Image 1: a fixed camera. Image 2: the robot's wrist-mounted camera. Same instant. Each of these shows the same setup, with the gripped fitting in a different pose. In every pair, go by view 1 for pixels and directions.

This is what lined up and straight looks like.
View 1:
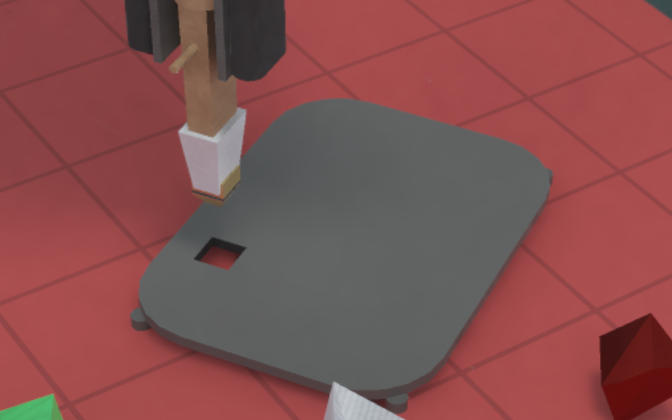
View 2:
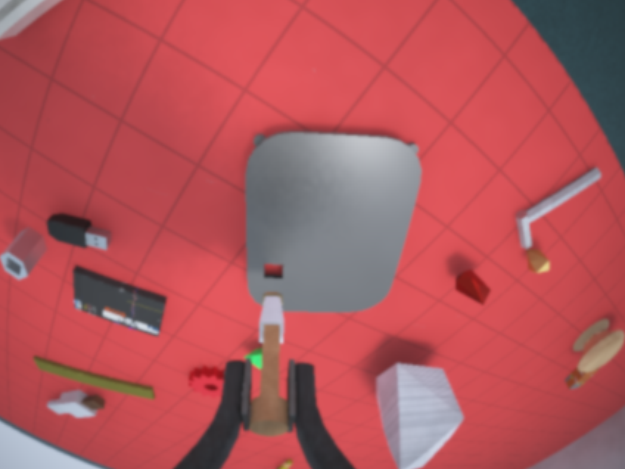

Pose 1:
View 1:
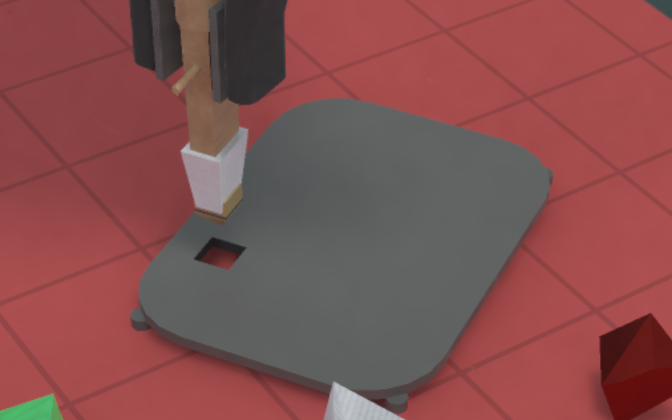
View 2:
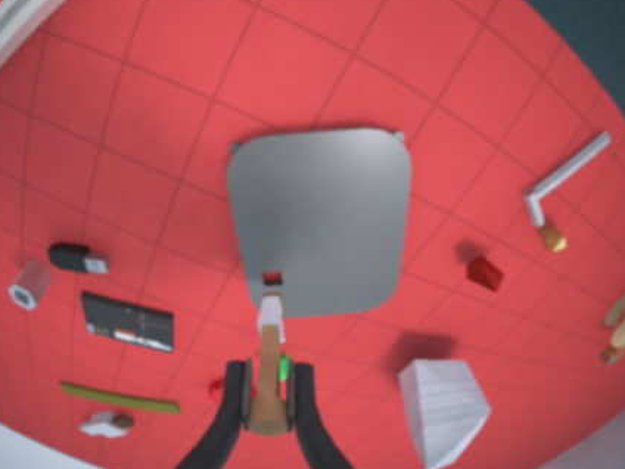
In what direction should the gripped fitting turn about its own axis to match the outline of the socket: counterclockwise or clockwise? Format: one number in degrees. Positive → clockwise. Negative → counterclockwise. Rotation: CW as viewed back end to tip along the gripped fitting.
0
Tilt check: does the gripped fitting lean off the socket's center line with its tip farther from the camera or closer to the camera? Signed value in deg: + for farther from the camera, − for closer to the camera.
0
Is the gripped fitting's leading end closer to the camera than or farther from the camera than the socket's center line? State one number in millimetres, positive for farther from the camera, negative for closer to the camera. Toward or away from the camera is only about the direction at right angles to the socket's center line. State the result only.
-0.1
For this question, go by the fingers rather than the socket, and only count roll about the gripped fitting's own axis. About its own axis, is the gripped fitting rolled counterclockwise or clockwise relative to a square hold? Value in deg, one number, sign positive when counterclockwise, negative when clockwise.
8
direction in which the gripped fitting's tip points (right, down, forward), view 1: [-0.04, 0.76, 0.65]

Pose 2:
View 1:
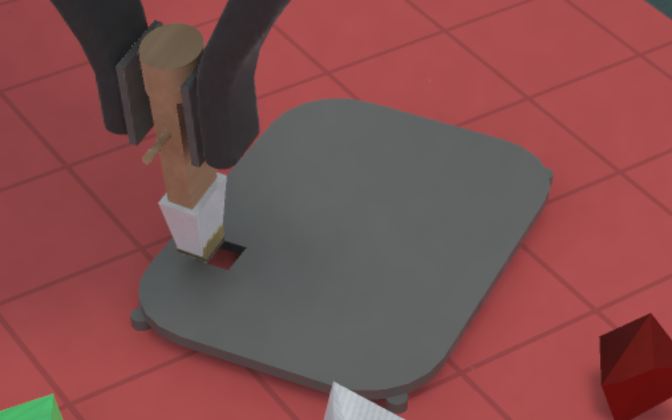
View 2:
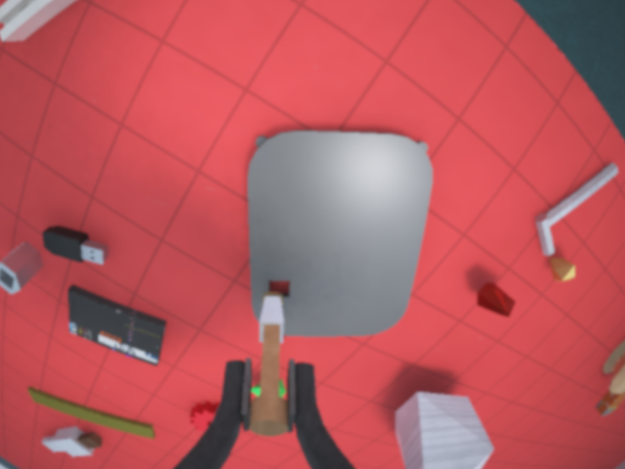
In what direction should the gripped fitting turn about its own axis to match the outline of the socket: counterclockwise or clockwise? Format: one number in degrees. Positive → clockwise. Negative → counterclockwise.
-2
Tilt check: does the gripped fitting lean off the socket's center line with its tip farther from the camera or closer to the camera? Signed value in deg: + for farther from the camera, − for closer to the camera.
8
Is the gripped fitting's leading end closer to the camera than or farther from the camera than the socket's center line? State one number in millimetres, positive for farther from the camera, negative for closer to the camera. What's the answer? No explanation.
-1.0
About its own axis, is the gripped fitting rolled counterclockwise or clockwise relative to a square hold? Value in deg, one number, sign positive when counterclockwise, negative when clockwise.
0
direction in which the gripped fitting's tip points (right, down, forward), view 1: [0.00, 0.65, 0.76]

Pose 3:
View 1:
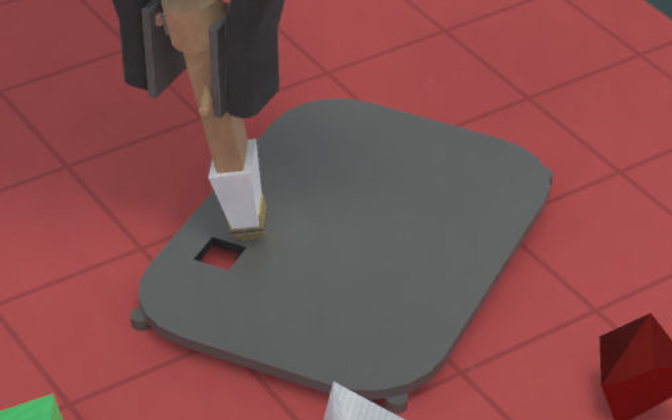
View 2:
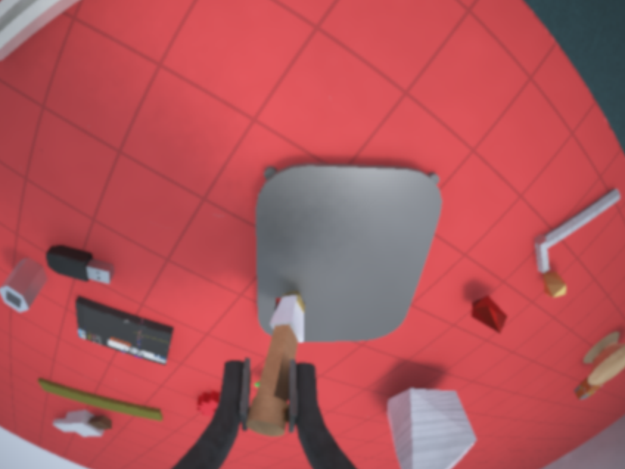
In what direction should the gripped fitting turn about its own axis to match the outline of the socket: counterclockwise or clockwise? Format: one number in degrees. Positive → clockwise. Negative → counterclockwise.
22
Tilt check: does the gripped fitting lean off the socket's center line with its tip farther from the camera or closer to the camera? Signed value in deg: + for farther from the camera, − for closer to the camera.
-3
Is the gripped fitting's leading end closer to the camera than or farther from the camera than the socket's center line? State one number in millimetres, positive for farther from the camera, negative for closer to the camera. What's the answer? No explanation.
5.3
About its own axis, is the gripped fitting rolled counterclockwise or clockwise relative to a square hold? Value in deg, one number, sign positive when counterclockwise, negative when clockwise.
23
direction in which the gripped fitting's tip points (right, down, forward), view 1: [0.13, 0.77, 0.62]

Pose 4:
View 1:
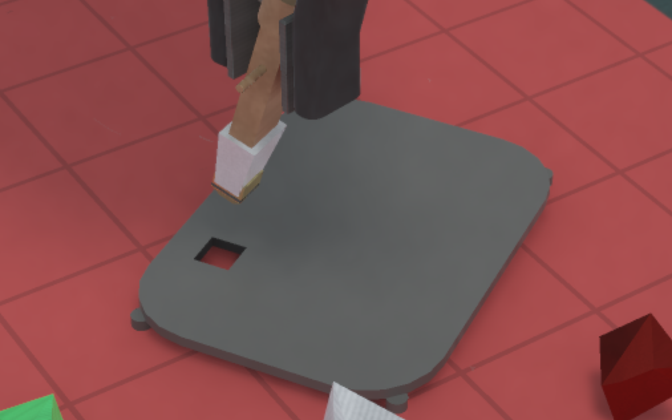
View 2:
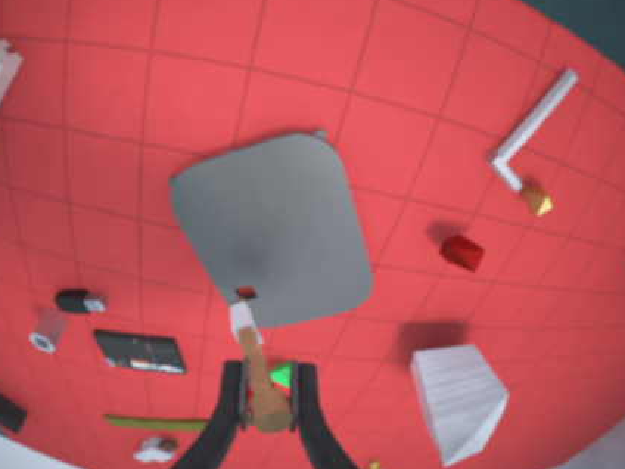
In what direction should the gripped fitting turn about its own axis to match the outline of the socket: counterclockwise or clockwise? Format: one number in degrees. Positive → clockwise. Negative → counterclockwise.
-5
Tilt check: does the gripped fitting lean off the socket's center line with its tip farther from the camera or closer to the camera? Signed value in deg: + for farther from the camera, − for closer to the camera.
9
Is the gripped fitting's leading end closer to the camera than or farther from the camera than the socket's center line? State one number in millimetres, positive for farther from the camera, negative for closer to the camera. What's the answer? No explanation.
5.9
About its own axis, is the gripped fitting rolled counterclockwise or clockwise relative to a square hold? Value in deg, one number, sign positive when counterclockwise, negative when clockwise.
17
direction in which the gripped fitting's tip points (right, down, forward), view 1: [-0.31, 0.64, 0.71]
